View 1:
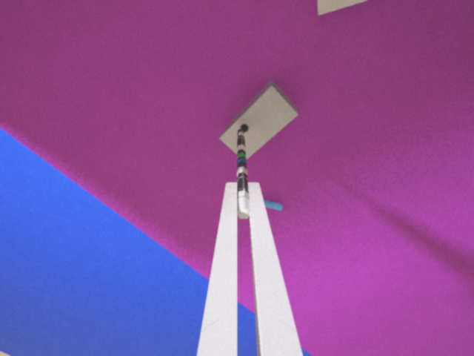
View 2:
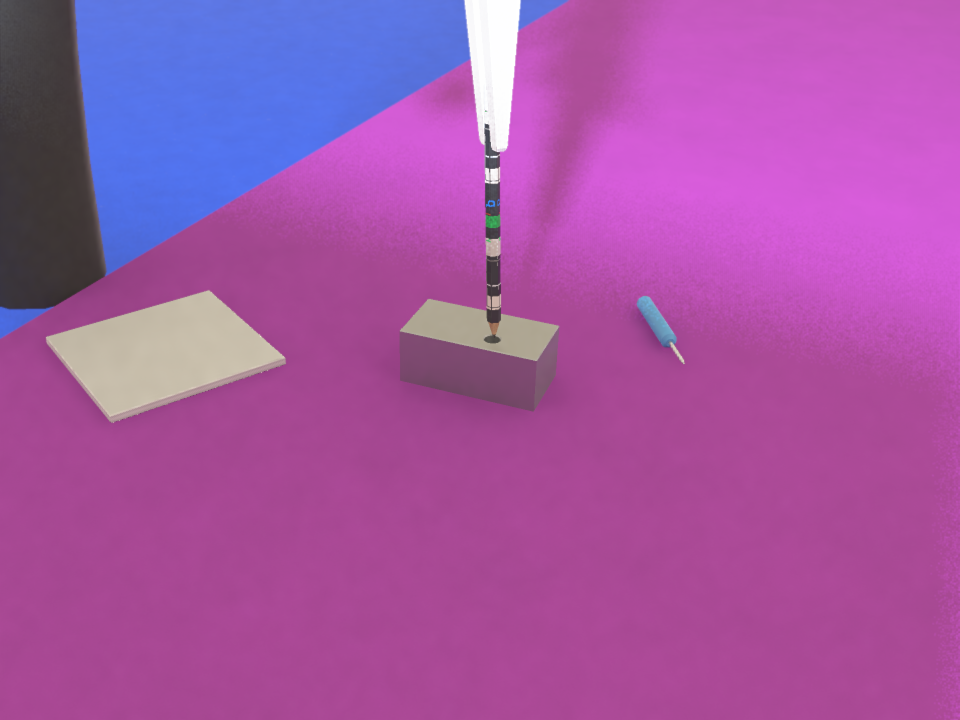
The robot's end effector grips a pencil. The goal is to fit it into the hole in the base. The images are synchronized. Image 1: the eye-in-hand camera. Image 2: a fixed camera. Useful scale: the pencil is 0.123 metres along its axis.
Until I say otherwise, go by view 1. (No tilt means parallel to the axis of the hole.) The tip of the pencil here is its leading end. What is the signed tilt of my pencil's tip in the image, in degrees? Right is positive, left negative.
-7°
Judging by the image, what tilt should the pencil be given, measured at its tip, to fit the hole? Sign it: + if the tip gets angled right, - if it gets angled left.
7°
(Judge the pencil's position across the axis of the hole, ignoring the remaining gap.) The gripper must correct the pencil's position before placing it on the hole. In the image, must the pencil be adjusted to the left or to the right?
To the right
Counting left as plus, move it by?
-3.5 mm
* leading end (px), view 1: (240, 128)
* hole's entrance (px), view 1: (244, 128)
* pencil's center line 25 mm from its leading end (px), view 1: (240, 139)
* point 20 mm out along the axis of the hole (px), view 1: (242, 136)
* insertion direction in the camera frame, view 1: [0.13, -0.54, 0.83]
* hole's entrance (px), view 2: (492, 338)
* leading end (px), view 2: (494, 337)
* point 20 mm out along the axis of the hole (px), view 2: (493, 303)
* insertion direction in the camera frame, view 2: [-0.03, 0.85, 0.52]
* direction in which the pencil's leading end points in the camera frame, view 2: [0.02, 0.91, 0.42]
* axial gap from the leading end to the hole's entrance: 2.5 mm
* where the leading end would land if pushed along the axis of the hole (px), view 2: (493, 342)
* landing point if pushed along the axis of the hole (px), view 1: (240, 127)
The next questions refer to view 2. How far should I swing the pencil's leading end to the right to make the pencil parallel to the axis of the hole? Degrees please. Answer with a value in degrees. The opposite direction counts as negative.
-3
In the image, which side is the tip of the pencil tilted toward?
Right
